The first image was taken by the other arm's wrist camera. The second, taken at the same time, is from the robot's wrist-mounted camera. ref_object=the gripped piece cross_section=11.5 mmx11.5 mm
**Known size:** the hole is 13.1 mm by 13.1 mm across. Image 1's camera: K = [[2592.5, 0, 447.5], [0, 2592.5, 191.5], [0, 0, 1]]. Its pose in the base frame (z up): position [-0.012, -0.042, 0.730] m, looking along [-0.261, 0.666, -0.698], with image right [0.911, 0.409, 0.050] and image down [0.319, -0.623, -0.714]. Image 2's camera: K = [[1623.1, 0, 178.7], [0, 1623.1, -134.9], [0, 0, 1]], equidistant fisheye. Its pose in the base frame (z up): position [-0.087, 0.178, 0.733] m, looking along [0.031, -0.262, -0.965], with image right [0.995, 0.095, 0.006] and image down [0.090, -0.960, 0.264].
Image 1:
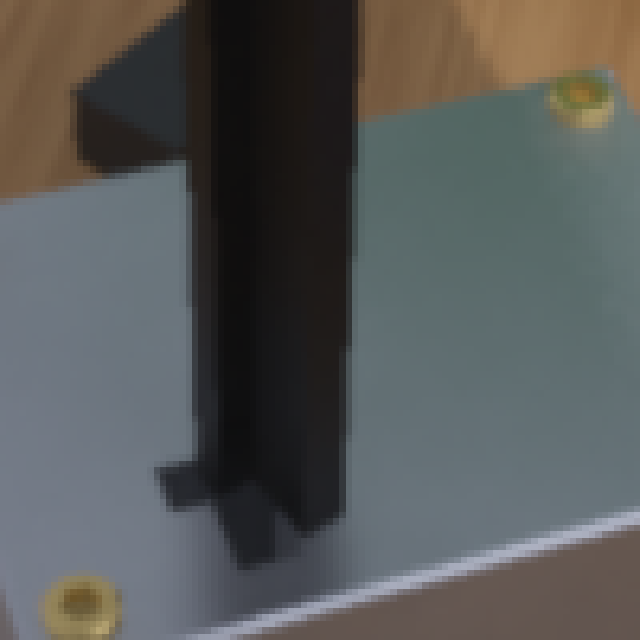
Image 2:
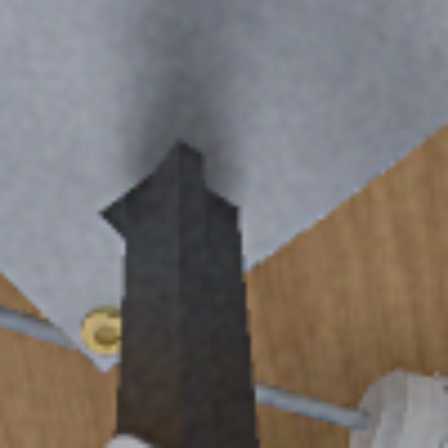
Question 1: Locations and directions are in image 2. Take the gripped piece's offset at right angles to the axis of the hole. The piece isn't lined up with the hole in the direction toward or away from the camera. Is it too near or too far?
Too near

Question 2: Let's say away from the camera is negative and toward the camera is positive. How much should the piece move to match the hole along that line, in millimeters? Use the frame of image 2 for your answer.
-3.2 mm

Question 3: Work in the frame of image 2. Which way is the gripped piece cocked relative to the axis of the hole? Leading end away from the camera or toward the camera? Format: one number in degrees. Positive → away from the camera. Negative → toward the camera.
0

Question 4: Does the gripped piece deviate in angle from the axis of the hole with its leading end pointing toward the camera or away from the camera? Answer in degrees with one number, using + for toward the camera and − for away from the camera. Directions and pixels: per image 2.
0

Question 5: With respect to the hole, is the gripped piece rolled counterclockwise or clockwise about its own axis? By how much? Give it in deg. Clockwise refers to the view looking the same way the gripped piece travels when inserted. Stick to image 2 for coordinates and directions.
counterclockwise, 16°

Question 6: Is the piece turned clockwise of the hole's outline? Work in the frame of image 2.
No.
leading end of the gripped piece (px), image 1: (286, 485)
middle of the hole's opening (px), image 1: (247, 505)
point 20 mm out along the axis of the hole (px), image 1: (246, 350)
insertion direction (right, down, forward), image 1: [-0.05, 0.71, 0.70]
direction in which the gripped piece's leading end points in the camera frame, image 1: [-0.05, 0.71, 0.70]
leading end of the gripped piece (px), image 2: (190, 197)
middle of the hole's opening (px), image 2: (172, 219)
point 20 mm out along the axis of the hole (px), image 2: (172, 301)
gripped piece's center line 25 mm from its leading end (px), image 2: (193, 299)
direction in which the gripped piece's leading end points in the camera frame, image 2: [-0.01, -0.26, 0.96]
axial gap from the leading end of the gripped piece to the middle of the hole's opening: 0.1 mm
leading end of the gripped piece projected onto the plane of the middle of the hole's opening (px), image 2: (190, 196)
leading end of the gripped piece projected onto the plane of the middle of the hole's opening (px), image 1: (286, 485)

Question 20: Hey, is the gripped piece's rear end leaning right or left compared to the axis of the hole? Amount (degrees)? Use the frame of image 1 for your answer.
0°
